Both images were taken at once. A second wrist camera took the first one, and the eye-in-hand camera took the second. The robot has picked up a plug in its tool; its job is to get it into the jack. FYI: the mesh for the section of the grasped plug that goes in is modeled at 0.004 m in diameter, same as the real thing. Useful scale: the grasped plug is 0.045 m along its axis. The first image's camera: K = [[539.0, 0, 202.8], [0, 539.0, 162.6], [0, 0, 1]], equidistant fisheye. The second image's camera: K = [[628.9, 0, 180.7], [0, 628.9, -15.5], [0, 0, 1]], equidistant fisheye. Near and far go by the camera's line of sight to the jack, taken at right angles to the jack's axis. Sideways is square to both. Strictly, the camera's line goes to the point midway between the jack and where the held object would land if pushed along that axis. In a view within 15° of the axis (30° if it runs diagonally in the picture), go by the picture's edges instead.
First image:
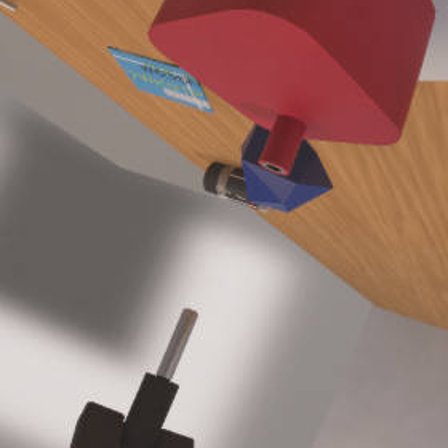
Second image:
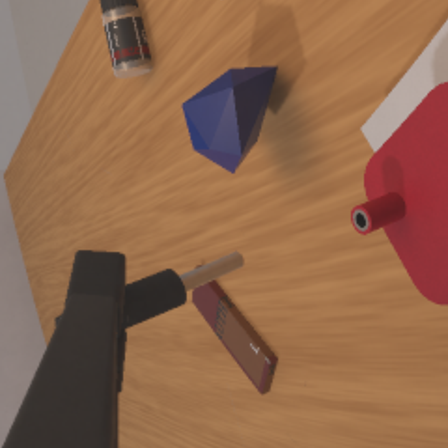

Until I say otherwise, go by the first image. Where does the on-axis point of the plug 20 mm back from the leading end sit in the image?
[159, 386]

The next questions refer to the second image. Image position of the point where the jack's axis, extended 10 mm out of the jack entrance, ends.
[332, 231]

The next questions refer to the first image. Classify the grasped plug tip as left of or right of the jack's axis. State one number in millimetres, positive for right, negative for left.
-4.9

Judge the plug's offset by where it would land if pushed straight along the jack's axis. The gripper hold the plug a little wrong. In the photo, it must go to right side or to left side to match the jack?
Right side

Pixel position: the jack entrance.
[273, 168]

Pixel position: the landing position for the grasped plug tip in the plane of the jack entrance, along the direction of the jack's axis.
[257, 156]

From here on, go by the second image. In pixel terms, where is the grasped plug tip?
[240, 258]

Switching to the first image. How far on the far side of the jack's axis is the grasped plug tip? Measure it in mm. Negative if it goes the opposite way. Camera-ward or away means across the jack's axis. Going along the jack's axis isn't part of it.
-5.0

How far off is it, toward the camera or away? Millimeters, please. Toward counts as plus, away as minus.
+5.0 mm

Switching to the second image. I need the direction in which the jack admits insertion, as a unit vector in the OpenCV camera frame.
[0.89, -0.09, 0.44]

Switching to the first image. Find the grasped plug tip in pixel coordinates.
[191, 310]

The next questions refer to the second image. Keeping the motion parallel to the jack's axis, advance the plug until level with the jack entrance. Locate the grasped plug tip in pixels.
[373, 209]

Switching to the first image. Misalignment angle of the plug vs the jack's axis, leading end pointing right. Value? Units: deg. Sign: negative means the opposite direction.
-1

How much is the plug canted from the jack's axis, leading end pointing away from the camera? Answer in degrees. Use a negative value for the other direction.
8

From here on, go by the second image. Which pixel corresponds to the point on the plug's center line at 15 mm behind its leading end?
[186, 282]

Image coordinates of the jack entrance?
[360, 220]
